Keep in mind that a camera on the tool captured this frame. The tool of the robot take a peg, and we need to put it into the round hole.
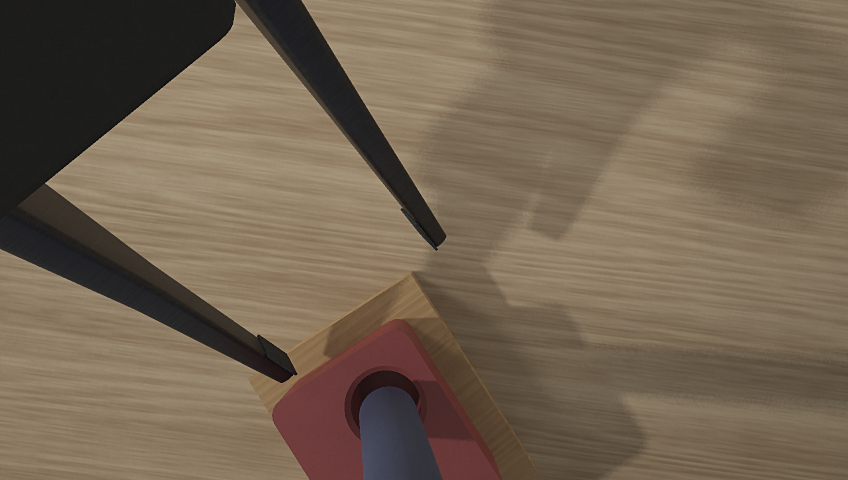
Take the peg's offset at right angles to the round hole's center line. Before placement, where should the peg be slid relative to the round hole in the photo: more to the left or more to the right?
It should be slid more to the left.

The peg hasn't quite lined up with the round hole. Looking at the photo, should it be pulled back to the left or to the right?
It should be pulled back to the left.

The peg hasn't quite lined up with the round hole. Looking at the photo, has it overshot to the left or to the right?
It has overshot to the right.

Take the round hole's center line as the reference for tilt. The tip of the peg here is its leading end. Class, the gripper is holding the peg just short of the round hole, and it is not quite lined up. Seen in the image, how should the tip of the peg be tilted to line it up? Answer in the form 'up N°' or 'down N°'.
down 4°

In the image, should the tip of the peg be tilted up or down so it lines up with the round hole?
down

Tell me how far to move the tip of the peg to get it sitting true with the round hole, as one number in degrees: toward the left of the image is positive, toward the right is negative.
-7°

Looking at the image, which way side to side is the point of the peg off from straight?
Left
